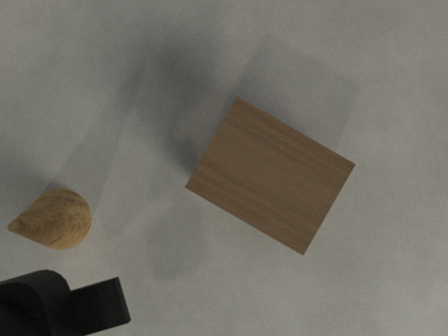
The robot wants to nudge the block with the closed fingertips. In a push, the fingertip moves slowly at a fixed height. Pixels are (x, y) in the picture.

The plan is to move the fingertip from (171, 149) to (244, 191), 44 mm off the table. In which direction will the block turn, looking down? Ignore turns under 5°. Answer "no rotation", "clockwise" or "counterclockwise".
counterclockwise
